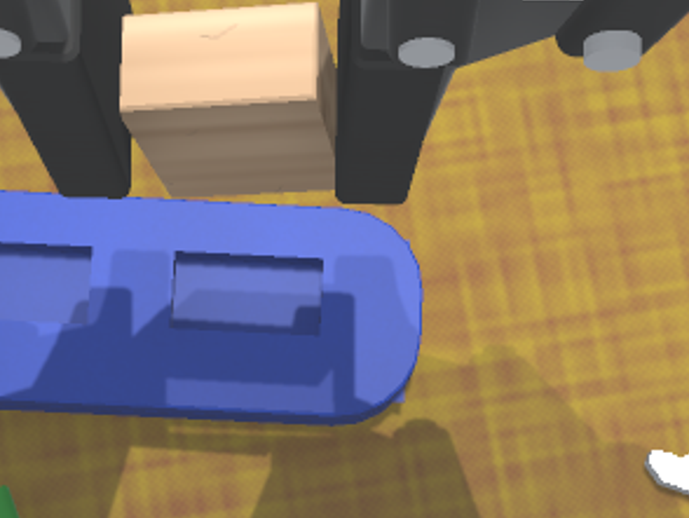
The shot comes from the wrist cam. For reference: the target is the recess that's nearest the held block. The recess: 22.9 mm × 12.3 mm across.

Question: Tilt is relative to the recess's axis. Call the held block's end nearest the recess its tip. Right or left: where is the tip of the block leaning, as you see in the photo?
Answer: right
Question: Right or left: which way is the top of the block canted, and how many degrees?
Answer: Left, 10 degrees
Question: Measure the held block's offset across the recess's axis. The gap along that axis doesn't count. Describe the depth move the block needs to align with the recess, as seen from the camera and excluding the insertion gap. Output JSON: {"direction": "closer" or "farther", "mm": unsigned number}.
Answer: {"direction": "closer", "mm": 3.5}
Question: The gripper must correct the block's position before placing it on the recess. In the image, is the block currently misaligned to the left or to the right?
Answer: To the right
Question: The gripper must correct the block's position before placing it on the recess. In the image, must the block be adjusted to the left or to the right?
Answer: To the left
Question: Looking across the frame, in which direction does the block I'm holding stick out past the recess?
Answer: To the right.
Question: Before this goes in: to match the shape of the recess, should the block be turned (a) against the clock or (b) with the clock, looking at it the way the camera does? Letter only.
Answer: b
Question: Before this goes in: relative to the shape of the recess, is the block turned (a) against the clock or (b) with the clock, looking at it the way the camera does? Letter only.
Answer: a
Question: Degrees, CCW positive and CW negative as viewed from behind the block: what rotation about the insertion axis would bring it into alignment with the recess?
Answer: -2°
